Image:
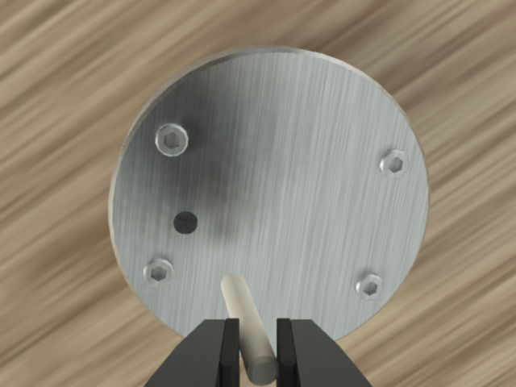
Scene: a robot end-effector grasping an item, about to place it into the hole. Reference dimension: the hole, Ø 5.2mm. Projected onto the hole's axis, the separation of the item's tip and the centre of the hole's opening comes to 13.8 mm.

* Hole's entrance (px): x=185, y=222
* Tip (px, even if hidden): x=232, y=282
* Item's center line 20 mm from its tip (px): x=249, y=330
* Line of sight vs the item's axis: 24 degrees
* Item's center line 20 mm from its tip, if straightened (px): x=244, y=335
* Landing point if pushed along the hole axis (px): x=226, y=255

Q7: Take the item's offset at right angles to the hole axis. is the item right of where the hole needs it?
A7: yes

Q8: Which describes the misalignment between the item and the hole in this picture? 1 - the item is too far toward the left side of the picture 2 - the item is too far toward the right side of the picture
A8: 2

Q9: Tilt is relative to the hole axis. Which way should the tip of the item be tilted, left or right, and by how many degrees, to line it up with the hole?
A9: Right, 3 degrees

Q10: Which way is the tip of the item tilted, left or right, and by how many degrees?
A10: Left, 3 degrees

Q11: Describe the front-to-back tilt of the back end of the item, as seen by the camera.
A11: Leaning toward the camera

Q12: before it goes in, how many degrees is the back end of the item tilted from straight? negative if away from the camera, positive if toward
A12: +2°

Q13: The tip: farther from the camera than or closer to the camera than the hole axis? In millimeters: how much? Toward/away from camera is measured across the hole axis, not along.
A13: 8.9 mm farther

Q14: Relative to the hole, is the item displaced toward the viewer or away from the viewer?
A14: Away from the viewer
